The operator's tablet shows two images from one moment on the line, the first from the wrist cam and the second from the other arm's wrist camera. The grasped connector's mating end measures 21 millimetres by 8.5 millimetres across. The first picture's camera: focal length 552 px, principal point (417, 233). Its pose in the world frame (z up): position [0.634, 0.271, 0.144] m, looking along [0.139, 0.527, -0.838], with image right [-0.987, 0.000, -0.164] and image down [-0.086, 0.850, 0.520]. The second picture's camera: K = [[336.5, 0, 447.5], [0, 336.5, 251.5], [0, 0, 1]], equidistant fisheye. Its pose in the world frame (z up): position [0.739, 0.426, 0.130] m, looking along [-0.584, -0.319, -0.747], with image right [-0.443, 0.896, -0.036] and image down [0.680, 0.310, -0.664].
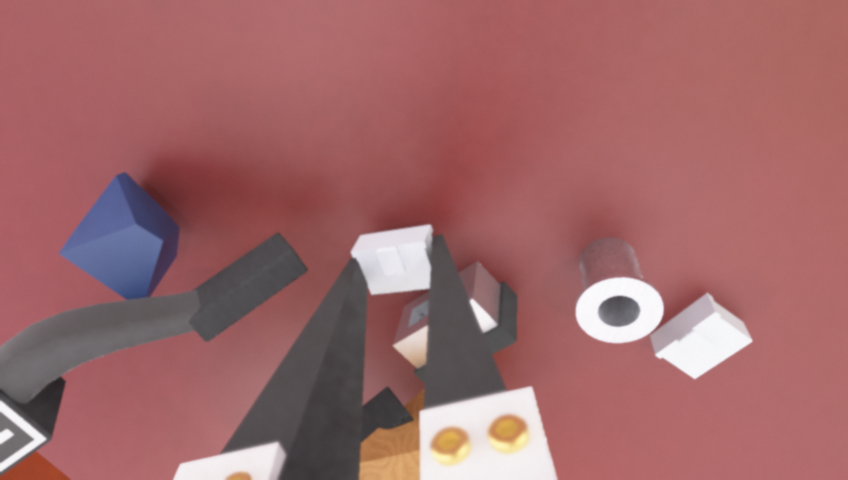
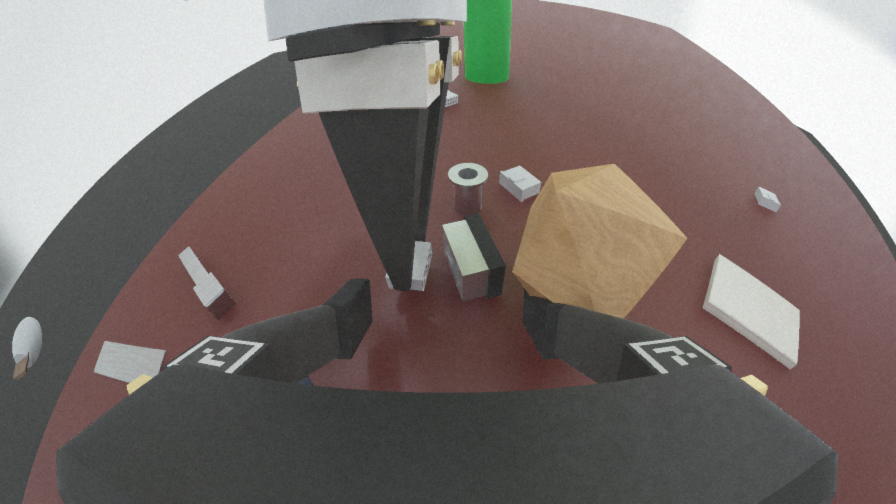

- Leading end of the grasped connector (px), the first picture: (407, 283)
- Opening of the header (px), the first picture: (435, 303)
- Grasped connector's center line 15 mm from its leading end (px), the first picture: (391, 241)
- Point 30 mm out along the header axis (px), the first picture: (368, 236)
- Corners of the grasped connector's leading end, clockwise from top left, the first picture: (379, 278), (443, 270), (437, 287), (371, 295)
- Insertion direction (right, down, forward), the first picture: [0.66, 0.69, 0.30]
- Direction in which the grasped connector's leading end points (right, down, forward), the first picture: [0.29, 0.84, 0.46]
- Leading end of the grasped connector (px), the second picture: (427, 266)
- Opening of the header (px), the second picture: (452, 262)
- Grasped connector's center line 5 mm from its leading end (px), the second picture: (416, 265)
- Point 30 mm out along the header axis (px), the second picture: (388, 277)
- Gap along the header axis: 1.2 cm
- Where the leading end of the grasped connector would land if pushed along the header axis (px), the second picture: (452, 260)
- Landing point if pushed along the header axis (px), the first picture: (433, 308)
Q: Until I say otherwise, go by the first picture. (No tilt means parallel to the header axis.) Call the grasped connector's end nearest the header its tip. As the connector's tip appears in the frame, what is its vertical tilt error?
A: Tip tilted down
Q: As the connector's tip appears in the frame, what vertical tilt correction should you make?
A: Tip tilted up
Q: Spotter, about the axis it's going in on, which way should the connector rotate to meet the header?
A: Counterclockwise
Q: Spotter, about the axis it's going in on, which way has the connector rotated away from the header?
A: Clockwise
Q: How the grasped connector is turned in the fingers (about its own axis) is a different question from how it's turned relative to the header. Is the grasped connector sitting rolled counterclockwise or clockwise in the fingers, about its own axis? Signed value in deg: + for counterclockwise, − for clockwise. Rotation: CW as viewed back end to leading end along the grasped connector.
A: -13.4
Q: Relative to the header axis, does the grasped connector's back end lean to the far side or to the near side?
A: Near side
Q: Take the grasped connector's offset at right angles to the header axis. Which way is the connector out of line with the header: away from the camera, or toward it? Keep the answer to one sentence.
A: It is out of line toward the camera.
